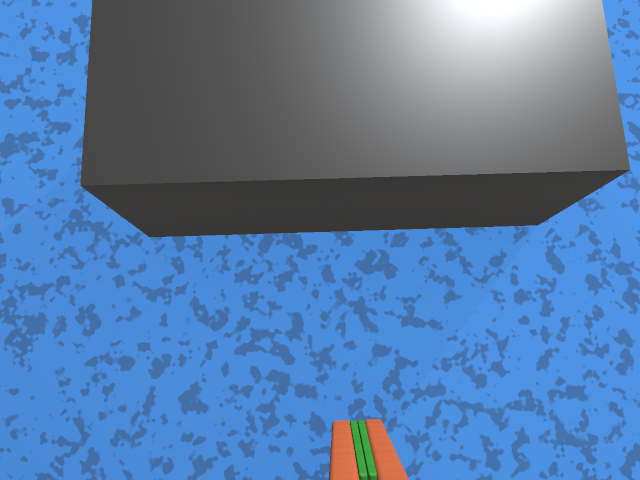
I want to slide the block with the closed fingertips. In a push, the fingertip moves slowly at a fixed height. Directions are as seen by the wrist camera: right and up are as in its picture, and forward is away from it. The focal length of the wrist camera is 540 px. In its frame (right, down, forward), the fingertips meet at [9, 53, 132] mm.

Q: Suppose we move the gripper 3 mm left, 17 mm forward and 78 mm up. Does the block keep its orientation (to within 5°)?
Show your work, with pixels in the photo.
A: The push goes from [357, 457] to [341, 149].
In the photo, it goes mostly up.
The center of mass is at [346, 124]. Projected to the push's height, it's at [343, 144].
The push's line passes through the center of mass.
Pushing up, through the center of mass, slides it with almost no turn.
Answer: Yes

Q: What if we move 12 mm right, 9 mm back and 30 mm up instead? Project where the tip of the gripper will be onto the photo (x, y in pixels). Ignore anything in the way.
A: [412, 342]
